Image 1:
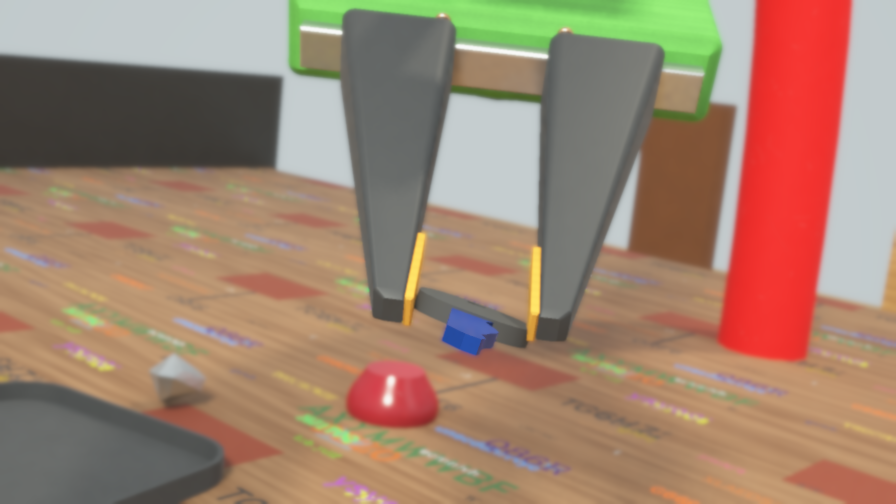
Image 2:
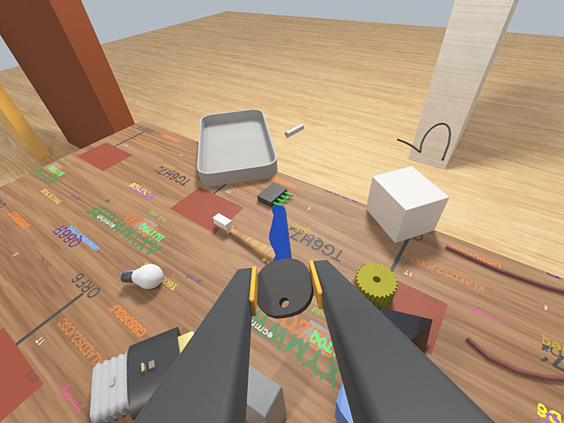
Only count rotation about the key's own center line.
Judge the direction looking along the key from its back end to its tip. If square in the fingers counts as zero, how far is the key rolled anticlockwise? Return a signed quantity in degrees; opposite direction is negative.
13

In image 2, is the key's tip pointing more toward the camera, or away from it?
away

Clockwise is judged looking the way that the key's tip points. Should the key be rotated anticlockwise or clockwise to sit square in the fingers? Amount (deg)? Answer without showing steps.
clockwise, 13 degrees
